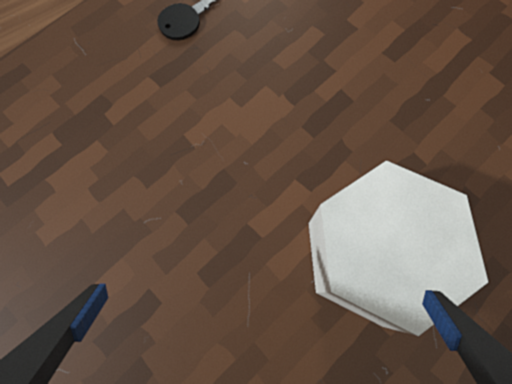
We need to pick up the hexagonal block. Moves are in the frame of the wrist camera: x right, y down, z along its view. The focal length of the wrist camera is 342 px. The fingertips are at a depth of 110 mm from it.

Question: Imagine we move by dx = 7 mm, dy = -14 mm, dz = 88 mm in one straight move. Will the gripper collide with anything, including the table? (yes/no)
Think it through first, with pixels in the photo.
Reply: Path of the gripper's tip: (263, 293) to (272, 223)
Height above the table: 76 mm to -4 mm
After 37 mm, a finger hits the hexagonal block at (388, 261).
Answer: yes
